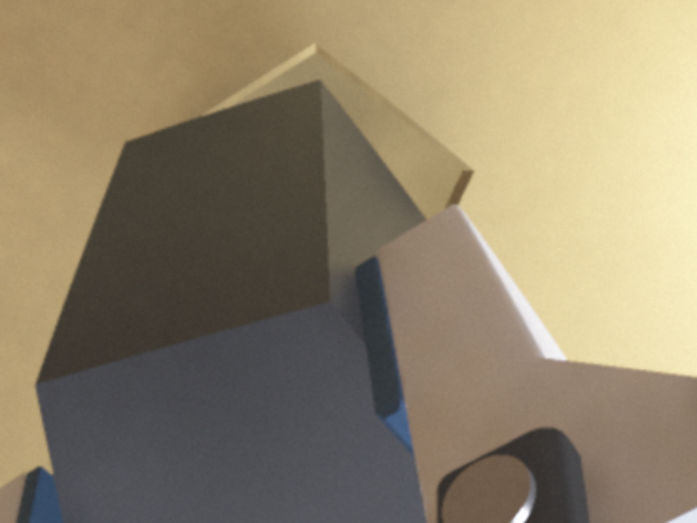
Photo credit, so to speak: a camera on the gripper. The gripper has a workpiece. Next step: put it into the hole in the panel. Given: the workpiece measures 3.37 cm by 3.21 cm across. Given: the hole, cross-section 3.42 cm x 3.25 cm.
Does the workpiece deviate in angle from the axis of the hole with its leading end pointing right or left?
Left
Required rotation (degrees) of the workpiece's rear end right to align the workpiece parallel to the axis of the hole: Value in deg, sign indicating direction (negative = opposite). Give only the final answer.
-7
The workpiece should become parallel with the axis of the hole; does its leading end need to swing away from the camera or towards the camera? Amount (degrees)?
Away, 2 degrees
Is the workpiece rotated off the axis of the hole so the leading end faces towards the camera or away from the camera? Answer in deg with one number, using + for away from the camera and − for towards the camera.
-2
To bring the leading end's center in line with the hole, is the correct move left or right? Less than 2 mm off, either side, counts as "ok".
Right
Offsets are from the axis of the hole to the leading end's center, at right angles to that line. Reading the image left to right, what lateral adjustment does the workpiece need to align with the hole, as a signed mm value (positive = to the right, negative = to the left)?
+3.7 mm
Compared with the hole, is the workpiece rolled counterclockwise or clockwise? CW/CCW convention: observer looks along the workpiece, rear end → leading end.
Clockwise
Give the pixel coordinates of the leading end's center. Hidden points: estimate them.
(268, 228)
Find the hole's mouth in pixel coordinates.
(309, 205)
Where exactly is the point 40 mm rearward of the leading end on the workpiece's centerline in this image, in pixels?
(251, 485)
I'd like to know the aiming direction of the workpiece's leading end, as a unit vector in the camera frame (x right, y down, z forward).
[0.04, -0.66, 0.75]
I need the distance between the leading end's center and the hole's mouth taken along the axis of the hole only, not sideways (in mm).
9.6 mm
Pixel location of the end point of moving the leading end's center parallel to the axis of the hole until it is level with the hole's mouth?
(279, 194)
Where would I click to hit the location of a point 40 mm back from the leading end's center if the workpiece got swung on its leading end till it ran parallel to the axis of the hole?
(193, 458)
